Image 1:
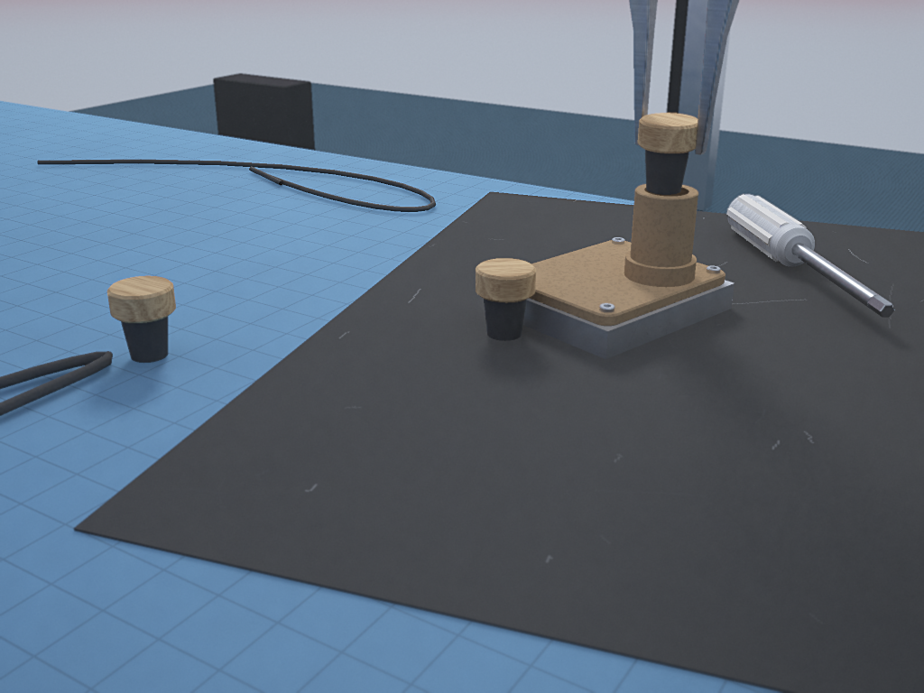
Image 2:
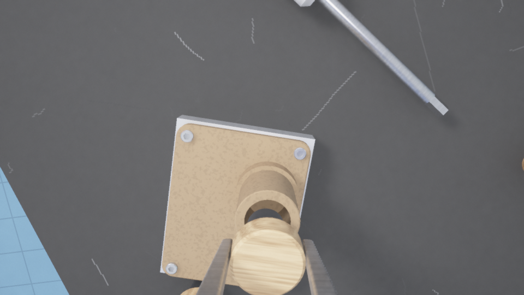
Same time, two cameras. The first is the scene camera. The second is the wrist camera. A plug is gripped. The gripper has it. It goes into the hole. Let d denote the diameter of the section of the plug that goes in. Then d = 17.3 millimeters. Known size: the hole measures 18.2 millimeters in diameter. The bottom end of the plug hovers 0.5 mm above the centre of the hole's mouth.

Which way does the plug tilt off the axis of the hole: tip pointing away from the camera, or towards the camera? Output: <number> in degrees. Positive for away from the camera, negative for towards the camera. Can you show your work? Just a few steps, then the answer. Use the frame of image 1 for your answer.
Tip at [663, 189]
20 mm back along its center line: [668, 141]
If it were straight, that would be at [667, 141]
The difference has a component of 0.5 px towards the camera
At about 0.53 px/mm, that's 0.5 / 0.53 = 0.9 mm
Its rear end leans asin(0.9 / 20) = 3° that way, so its tip points away from the camera
So: 3
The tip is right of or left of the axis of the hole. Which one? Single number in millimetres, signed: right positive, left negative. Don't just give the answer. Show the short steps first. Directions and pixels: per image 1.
Tip at [663, 189], hole at [666, 190]
Gap along the axis ≈ 0.5 mm
Pushed straight in, it lands at [663, 190]
Its miss has a component of 3.1 px left
Scale that way ≈ 2.47 px/mm
Offset = 3.1 / 2.47 = 1.3 mm
So: -1.3
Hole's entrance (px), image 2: [267, 221]
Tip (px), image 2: [265, 225]
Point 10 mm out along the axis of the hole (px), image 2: [267, 232]
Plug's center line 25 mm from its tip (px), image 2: [267, 259]
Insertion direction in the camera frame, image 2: [0.01, -0.21, 0.98]
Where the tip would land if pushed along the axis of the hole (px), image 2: [265, 224]
